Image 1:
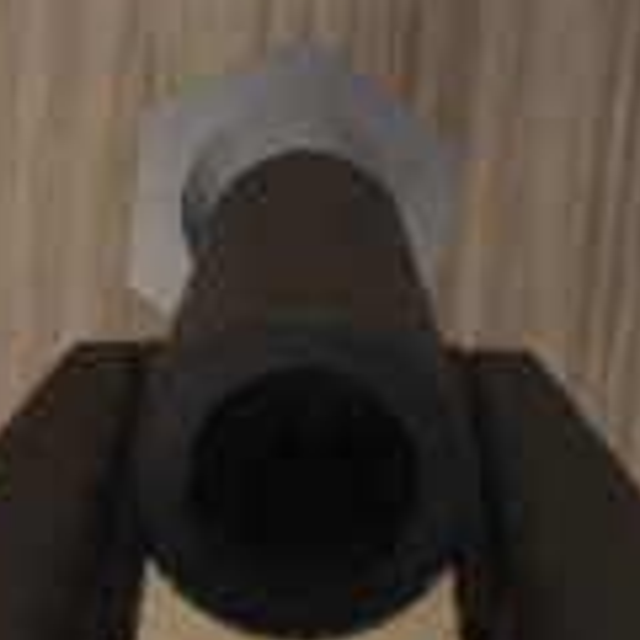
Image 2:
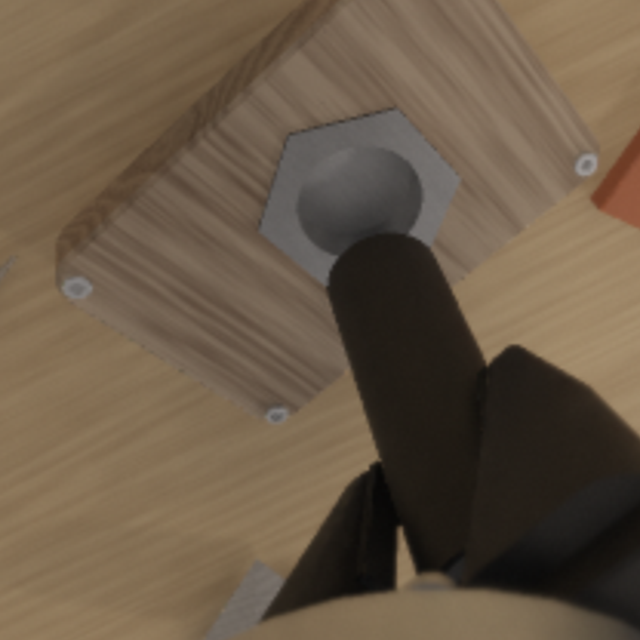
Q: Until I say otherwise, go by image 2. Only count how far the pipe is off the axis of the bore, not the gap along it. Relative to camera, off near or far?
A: Far

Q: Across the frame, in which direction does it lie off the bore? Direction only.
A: left

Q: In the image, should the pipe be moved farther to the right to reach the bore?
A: Yes

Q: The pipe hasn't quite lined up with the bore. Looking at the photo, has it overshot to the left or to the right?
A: It has overshot to the left.
